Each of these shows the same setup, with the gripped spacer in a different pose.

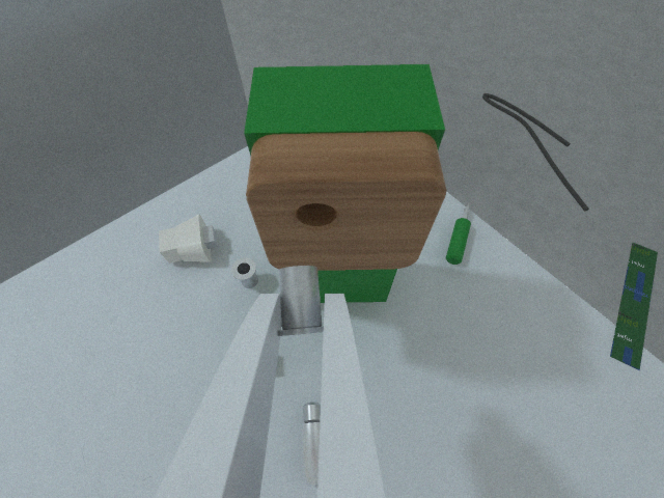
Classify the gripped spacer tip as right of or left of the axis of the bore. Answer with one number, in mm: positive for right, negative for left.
-7.2

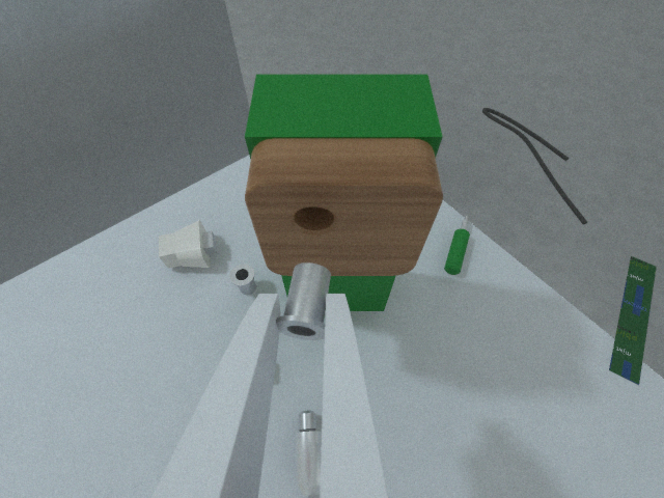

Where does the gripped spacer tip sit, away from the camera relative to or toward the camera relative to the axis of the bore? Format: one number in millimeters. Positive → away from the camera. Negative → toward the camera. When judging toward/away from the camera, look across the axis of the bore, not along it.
+3.5

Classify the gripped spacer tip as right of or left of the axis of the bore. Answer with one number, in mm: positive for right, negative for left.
0.0

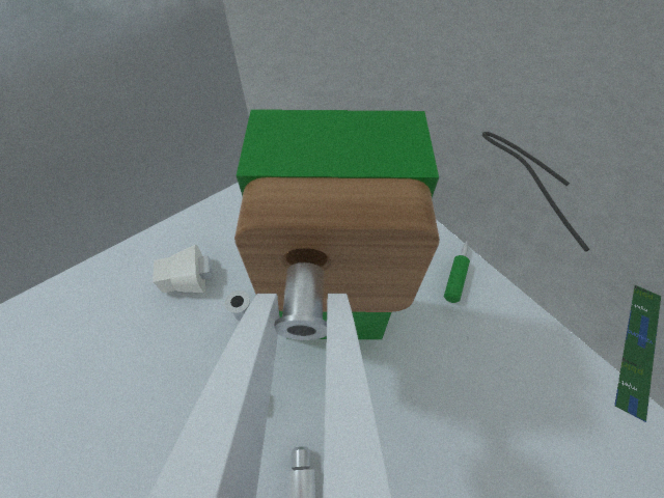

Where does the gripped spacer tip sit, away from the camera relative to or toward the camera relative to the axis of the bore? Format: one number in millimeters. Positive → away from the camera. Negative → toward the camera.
-0.8

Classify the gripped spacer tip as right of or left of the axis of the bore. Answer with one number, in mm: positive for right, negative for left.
-0.1

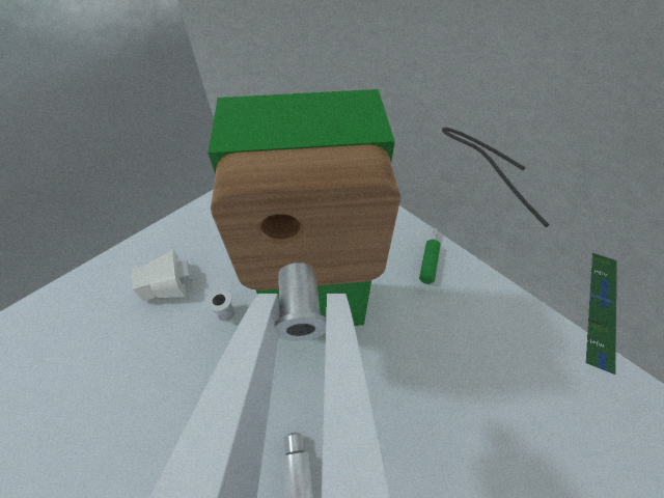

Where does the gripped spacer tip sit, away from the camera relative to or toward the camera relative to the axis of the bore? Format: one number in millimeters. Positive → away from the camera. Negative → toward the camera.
+0.3

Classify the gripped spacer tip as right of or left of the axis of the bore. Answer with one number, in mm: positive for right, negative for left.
+6.6

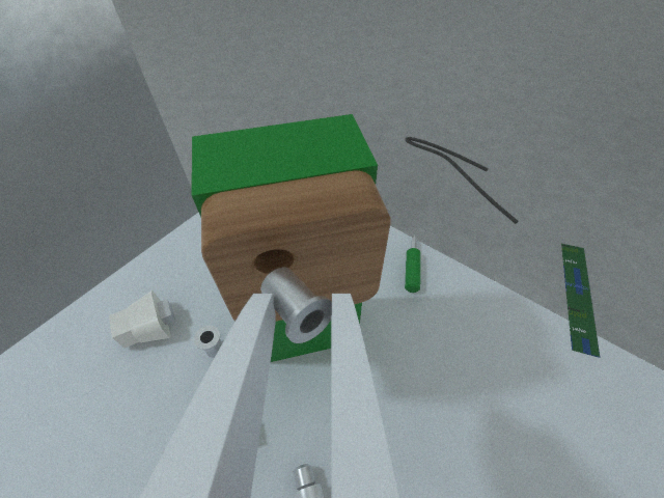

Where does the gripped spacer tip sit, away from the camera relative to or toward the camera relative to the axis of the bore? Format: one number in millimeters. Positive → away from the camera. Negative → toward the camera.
-3.4

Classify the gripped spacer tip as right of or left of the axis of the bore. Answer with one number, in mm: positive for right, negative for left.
-0.1

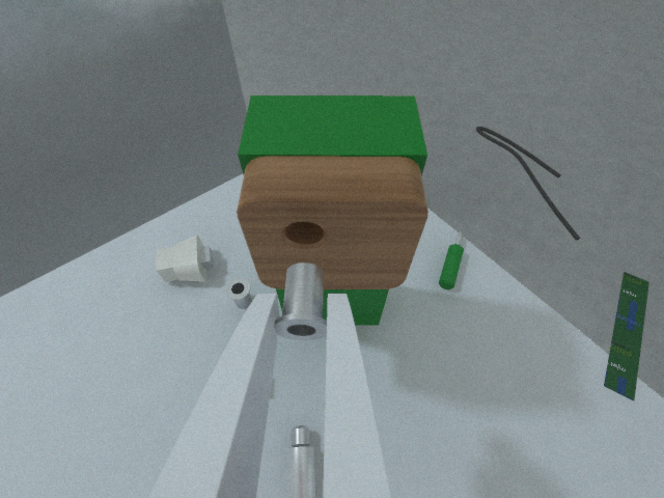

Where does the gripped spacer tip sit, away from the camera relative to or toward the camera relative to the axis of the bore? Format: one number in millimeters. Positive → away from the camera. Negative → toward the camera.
-2.1

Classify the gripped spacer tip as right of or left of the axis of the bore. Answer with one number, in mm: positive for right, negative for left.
+1.4
